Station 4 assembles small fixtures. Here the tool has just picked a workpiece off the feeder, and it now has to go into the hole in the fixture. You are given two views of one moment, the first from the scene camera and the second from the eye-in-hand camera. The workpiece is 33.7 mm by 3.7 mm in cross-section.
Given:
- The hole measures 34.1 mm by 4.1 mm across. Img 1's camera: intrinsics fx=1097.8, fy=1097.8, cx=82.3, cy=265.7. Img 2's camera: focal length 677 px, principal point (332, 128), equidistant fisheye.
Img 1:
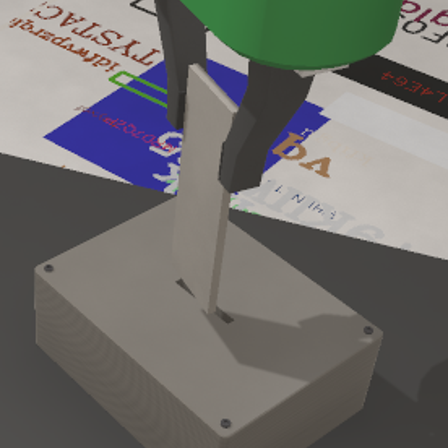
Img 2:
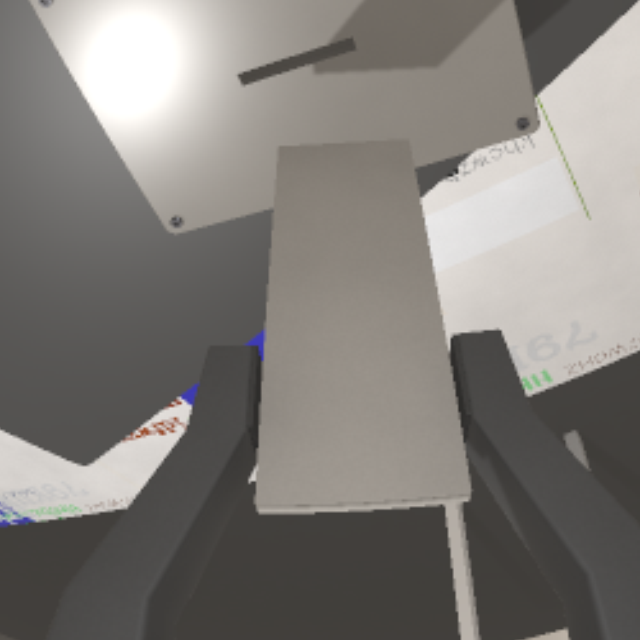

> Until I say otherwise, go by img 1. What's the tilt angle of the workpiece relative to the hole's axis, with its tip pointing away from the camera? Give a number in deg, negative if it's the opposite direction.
0
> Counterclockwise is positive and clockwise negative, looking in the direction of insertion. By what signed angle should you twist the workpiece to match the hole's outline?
+16°
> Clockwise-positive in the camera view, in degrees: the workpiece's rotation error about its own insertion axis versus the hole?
16°
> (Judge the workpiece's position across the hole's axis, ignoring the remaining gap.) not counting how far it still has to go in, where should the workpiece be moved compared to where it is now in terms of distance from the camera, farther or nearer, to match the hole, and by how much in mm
farther, 17.3 mm
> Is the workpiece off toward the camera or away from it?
toward
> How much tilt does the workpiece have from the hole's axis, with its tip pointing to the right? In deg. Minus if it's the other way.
0
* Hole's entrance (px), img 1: (204, 300)
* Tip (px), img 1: (192, 287)
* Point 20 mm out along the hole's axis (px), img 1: (208, 266)
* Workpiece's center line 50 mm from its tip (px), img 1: (203, 191)
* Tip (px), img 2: (344, 148)
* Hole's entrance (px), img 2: (296, 61)
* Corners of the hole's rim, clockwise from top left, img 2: (236, 74), (352, 37), (357, 49), (242, 86)
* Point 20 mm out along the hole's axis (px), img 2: (294, 99)
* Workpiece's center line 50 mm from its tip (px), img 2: (352, 291)
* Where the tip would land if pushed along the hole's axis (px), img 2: (341, 102)
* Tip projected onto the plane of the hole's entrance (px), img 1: (188, 326)
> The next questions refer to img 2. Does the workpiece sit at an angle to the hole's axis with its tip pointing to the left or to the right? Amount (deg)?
0°
